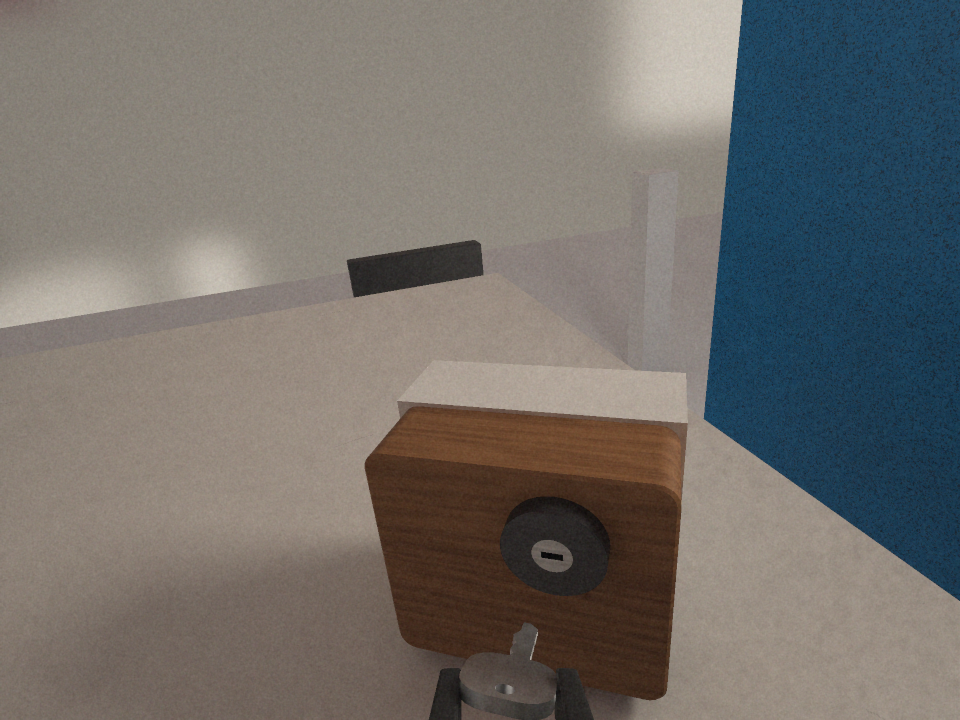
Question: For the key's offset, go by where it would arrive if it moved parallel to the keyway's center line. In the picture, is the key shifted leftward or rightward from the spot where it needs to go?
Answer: It's shifted leftward.

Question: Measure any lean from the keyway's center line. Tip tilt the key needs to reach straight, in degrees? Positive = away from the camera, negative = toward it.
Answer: -32°

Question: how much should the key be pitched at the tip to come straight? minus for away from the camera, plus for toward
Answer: +32°

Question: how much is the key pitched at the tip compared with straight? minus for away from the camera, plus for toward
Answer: -32°

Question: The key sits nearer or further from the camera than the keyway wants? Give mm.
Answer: Further, 7.3 mm.

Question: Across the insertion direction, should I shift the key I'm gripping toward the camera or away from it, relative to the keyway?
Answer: I should shift it toward the camera.
